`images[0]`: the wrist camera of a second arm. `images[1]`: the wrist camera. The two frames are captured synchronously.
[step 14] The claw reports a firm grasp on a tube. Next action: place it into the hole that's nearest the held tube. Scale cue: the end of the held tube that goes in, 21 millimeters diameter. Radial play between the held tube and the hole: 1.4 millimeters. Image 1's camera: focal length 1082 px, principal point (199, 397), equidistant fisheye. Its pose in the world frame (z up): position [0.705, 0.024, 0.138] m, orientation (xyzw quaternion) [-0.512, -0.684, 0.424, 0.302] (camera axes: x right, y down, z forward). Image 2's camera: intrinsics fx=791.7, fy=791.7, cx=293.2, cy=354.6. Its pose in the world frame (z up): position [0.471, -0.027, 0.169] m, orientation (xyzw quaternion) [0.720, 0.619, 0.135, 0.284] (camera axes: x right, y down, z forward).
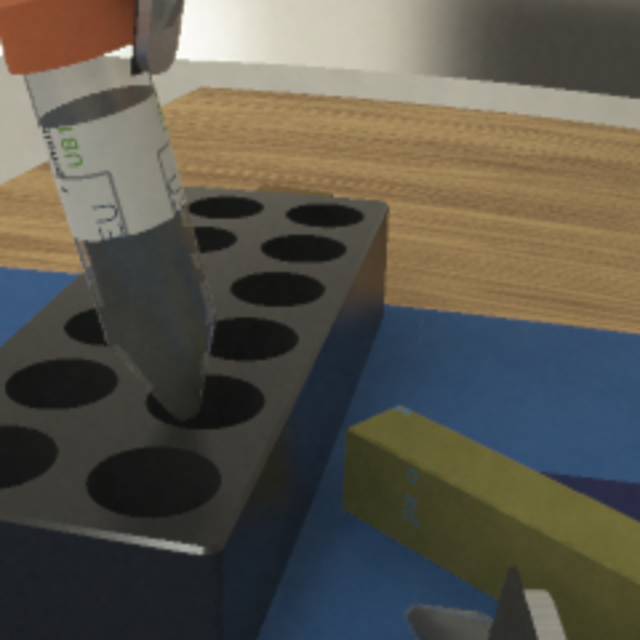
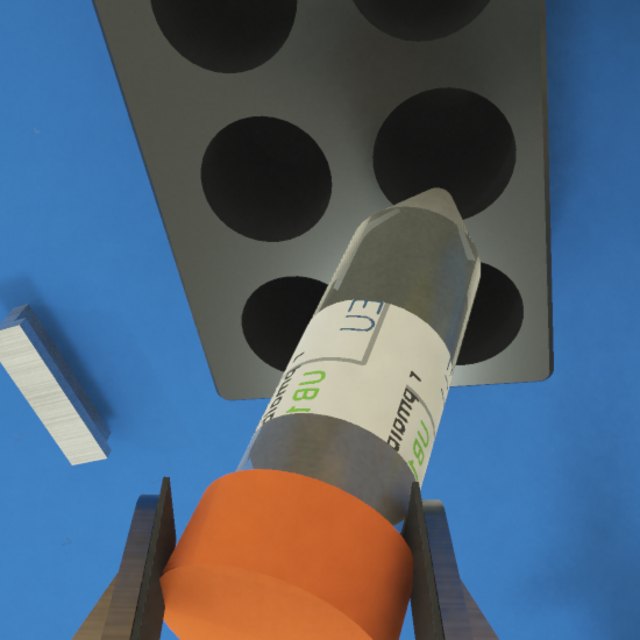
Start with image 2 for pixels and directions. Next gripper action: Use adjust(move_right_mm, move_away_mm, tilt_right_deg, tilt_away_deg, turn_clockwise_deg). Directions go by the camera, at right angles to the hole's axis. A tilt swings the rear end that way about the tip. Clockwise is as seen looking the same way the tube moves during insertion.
adjust(0.7, -7.3, 11, -7, 0)
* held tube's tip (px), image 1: (186, 412)
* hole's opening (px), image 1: (205, 400)
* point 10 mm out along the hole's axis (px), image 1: (204, 355)
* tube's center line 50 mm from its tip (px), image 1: (115, 171)
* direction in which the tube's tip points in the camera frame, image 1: [0.24, 0.84, 0.48]
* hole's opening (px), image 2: (443, 158)
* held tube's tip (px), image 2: (437, 201)
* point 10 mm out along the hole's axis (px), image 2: (442, 182)
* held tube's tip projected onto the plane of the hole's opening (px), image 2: (437, 199)
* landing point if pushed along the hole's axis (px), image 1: (186, 416)
